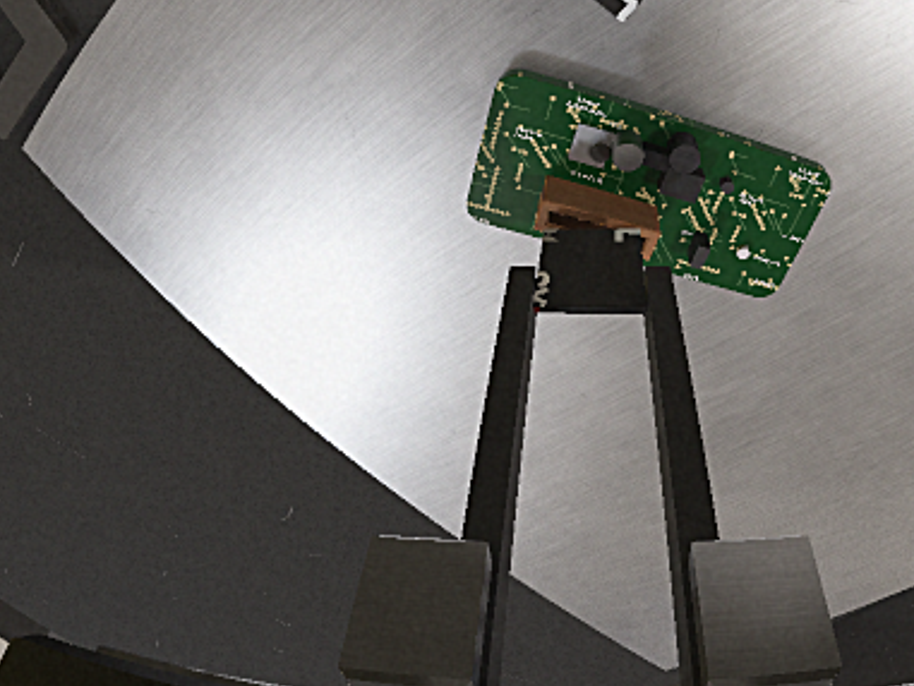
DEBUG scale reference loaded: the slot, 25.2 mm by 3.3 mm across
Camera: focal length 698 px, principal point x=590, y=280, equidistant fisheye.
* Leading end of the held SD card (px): x=592, y=232
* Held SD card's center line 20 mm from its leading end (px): x=590, y=278
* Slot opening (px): x=597, y=231
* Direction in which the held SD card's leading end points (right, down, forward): [0.02, -0.58, 0.82]
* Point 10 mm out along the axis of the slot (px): x=596, y=253

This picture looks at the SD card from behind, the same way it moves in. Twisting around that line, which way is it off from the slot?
Counterclockwise.

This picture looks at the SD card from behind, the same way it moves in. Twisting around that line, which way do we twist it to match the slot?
Clockwise.

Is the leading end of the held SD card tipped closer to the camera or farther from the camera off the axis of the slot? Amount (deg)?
0°
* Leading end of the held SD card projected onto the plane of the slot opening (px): x=592, y=229
